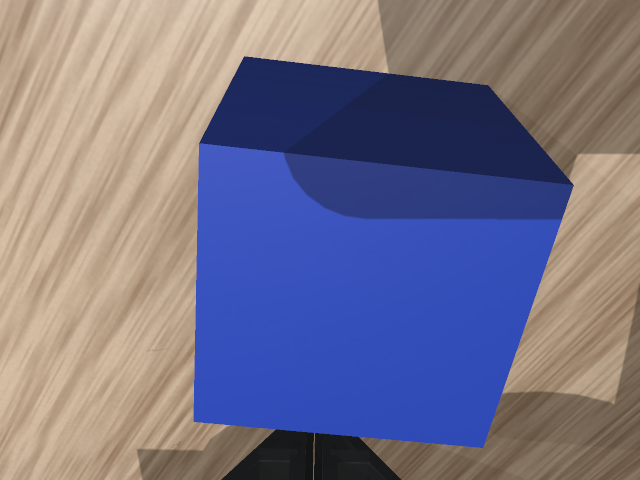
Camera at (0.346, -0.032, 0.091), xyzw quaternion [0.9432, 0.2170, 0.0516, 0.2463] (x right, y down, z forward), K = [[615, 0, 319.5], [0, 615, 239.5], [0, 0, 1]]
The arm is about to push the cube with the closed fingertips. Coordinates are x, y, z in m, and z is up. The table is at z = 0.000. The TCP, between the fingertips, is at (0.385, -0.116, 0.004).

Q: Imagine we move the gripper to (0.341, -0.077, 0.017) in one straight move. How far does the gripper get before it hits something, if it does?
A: About 0.028 m
